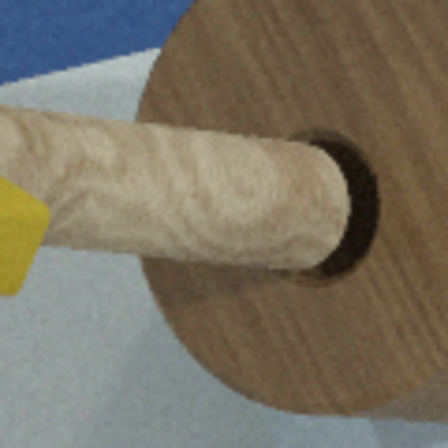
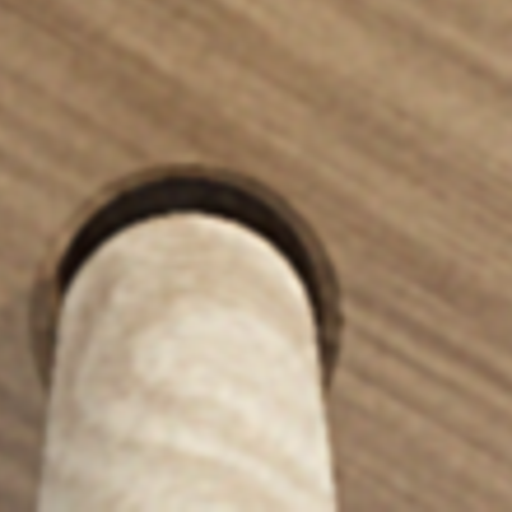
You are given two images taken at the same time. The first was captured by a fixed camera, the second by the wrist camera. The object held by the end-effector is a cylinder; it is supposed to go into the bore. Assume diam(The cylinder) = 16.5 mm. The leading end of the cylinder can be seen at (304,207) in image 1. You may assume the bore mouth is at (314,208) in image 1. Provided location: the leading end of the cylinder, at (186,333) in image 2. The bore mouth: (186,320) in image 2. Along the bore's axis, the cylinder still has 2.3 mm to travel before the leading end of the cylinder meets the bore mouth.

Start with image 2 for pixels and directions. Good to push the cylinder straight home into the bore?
Yes. It's lined up and straight, so slide it straight in.
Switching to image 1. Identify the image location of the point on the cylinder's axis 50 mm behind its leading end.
(64,180)
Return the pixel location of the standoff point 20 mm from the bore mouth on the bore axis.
(222,198)
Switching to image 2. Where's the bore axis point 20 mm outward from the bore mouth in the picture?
(186,446)
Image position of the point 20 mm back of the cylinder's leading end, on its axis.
(186,462)
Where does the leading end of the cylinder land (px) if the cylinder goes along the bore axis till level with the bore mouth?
(186,320)
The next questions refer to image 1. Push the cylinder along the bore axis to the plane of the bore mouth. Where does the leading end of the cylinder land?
(314,208)
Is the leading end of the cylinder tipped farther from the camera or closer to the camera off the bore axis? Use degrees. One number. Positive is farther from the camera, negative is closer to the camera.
0
